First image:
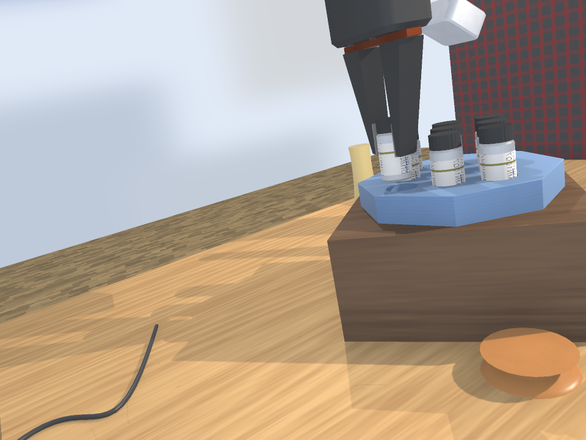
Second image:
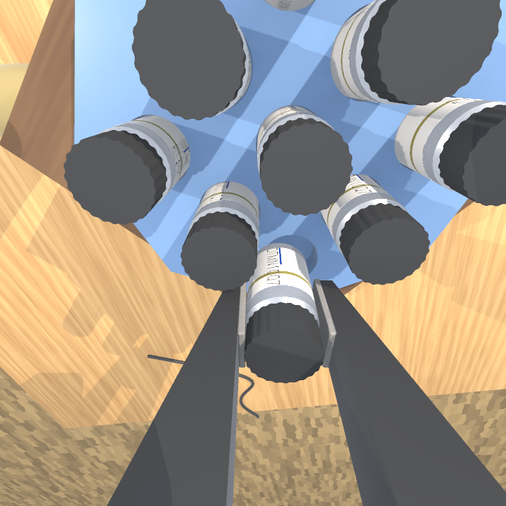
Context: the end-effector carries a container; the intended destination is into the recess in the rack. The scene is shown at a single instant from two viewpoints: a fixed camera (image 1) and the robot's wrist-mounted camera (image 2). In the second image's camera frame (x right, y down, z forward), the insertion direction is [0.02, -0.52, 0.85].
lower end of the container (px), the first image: [397, 179]
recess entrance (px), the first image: [402, 187]
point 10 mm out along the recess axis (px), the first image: [400, 176]
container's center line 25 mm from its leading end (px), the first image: [394, 151]
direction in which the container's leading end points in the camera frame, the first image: [0.17, 0.96, 0.22]
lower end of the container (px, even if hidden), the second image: [278, 265]
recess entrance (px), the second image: [289, 259]
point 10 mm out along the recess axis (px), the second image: [291, 270]
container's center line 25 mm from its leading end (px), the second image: [280, 298]
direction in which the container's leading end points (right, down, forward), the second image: [0.04, -0.50, 0.86]
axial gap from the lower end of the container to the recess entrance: 6.3 mm
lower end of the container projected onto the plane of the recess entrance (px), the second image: [277, 258]
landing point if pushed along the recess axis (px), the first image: [398, 186]
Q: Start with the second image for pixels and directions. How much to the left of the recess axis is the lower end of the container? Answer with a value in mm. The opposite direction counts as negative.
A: 6.1
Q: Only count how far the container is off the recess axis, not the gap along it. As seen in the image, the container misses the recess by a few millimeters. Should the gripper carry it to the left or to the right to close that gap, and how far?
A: To the right, 6.1 mm
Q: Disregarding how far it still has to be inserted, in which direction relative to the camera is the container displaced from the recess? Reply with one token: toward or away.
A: toward
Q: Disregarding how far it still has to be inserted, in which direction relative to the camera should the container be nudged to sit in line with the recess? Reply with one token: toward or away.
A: away
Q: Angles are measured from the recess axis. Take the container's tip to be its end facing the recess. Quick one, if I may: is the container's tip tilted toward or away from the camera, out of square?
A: Away
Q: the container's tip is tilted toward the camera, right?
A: no
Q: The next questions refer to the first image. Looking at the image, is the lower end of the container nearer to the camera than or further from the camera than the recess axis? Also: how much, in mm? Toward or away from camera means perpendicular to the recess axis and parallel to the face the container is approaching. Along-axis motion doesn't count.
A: 5.6 mm further
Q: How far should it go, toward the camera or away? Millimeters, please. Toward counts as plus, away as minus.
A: +5.6 mm
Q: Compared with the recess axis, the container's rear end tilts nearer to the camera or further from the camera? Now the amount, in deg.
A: 2° further
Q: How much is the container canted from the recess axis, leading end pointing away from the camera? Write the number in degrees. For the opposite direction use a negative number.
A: -2
